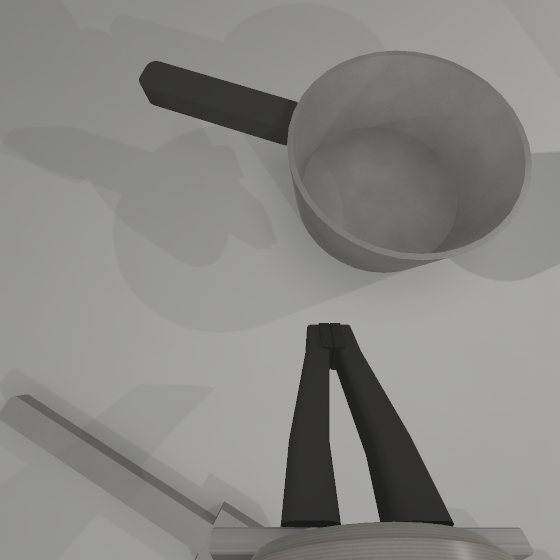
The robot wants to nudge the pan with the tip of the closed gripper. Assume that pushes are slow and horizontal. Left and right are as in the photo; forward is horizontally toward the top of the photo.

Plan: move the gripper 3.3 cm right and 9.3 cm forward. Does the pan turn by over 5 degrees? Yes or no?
No

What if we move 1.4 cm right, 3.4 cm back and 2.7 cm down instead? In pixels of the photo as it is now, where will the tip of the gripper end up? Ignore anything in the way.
[346, 395]

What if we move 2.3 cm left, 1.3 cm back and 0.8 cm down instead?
[283, 358]

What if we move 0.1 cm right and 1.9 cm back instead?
[330, 371]

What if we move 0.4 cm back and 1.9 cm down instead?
[323, 342]

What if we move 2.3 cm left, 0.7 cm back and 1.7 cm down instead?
[285, 349]

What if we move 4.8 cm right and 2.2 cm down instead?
[400, 336]

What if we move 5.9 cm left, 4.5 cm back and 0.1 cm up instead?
[213, 426]
